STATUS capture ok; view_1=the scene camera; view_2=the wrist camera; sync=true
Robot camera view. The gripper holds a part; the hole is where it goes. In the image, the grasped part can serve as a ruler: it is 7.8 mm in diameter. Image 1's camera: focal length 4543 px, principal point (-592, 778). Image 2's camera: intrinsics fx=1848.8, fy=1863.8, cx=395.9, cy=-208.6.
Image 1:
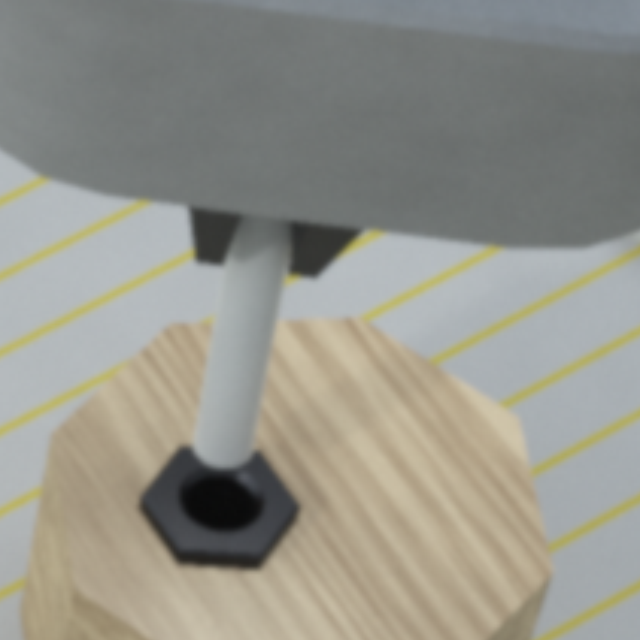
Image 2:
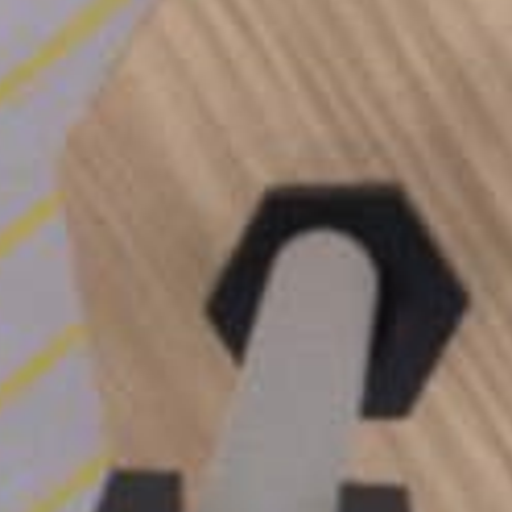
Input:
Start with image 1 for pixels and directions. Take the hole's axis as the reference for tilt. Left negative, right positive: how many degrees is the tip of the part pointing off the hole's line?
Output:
2°
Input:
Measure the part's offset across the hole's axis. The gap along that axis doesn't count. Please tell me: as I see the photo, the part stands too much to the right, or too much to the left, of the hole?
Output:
Too much to the left
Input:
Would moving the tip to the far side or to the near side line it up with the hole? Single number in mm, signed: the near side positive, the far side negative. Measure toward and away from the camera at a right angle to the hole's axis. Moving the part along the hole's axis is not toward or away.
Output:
4.2
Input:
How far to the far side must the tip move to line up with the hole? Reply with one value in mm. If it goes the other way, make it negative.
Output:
-4.2
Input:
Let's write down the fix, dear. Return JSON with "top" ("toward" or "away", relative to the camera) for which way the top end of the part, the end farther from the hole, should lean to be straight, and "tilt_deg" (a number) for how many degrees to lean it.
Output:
{"top": "toward", "tilt_deg": 2}
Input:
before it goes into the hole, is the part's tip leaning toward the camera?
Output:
yes
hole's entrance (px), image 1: (221, 499)
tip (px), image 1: (223, 445)
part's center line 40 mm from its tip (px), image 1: (261, 232)
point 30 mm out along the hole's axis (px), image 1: (255, 350)
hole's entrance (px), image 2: (336, 310)
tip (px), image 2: (323, 283)
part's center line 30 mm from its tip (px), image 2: (284, 462)
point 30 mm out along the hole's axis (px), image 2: (314, 503)
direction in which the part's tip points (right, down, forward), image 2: [0.04, -0.08, 1.00]
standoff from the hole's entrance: 5.6 mm
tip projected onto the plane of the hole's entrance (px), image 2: (326, 255)
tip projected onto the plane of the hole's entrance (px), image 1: (216, 472)
